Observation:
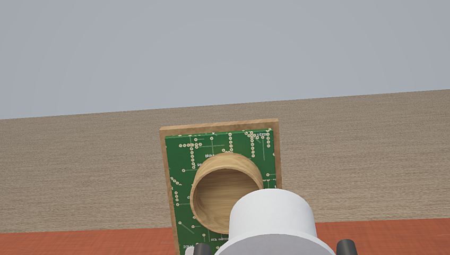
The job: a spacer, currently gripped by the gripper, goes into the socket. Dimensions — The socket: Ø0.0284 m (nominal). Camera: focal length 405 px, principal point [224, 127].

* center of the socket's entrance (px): [227, 201]
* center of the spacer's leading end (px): [271, 220]
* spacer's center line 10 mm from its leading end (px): [272, 243]
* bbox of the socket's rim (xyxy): [192, 168, 261, 232]
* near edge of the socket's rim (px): [226, 168]
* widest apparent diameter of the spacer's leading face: 83 px
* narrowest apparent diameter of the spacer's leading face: 60 px
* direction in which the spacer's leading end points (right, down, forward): [0.05, -0.53, 0.85]
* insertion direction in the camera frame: [0.04, -0.26, 0.96]
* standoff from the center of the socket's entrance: 29.8 mm
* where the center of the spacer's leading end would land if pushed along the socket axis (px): [266, 184]

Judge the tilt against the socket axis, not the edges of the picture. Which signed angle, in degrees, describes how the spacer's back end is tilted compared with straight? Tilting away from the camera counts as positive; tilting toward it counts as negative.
+16.7°

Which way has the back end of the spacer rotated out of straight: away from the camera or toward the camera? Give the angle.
Away from the camera, 16.7°

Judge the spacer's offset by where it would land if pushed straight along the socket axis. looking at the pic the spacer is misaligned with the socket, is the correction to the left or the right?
to the left

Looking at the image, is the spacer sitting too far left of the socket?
No

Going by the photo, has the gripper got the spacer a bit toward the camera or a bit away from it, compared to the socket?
A bit toward the camera, 7.1 mm.

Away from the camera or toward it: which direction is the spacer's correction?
Away from the camera.
